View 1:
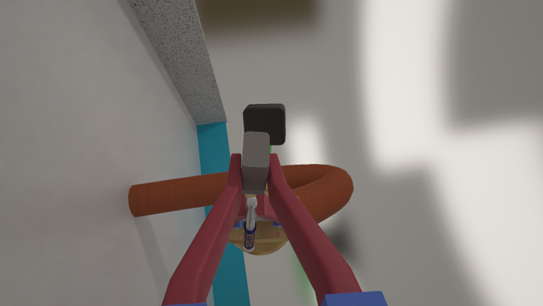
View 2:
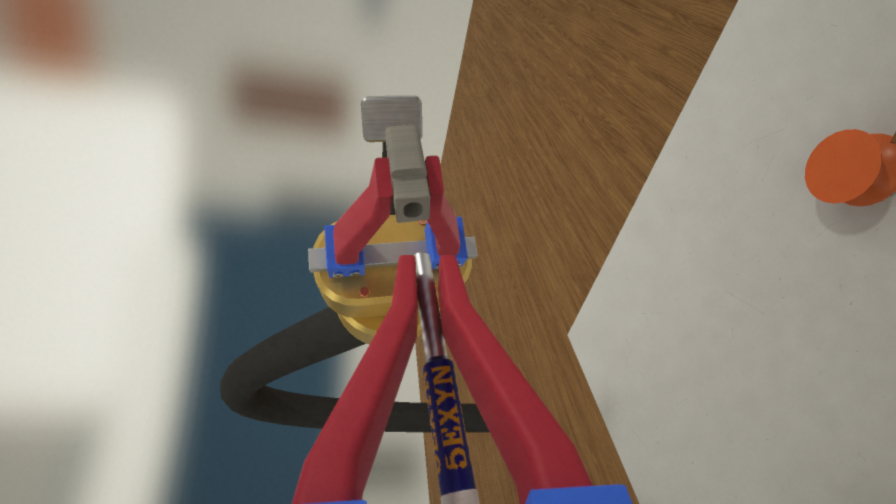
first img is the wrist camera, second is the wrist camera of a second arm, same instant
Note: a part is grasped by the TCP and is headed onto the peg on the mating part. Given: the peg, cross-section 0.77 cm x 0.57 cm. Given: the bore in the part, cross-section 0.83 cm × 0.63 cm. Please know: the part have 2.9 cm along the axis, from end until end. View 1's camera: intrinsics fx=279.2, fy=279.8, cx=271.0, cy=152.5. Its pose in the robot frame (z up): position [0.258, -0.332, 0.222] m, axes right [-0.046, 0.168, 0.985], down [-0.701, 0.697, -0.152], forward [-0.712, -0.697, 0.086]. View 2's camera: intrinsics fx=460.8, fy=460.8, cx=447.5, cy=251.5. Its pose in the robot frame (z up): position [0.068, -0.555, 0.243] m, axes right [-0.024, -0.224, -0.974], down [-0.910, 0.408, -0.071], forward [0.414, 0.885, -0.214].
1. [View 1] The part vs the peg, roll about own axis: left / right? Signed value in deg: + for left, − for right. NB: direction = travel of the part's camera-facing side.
4
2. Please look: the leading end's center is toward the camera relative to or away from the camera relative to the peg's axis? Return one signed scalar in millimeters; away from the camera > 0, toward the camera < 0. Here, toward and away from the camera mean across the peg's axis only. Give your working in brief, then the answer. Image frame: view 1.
View 1: leading end at [253, 183], peg at [252, 201]
View 2: leading end at [413, 210], peg at [420, 256]
Let g be the gap along the axis, d the offset away from view 1's camera, and s the offset to the right in view 1
s ≈ -0.1 mm
In view 1 it looks 9.3 mm out along the axis: 0.46 g + 0.89 d = 9.3
In view 2 it looks 15.4 mm out along the axis: 0.86 g + 0.51 d + 0.03 s = 15.4
Solving: g = 16.9 mm, d = 1.7 mm
=> 1.7
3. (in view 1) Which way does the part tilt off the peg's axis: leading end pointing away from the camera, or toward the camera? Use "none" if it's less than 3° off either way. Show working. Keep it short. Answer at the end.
Leading end at [253, 183]
20 mm back along its center line: [255, 161]
If it were straight, that would be at [255, 161]
The difference has a component of 0.0 px toward the camera
At about 1.76 px/mm, that's 0.0 / 1.76 = 0.0 mm
Its tail end leans asin(0.0 / 20) = 0° that way
=> none
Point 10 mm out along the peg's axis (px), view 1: [252, 192]
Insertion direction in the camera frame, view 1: [-0.09, 0.60, 0.79]
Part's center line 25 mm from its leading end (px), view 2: [404, 154]
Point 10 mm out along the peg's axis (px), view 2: [415, 230]
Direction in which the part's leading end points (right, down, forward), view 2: [0.17, 0.84, -0.51]
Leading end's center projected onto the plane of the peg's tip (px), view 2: [420, 253]
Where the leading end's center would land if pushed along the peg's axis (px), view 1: [252, 198]
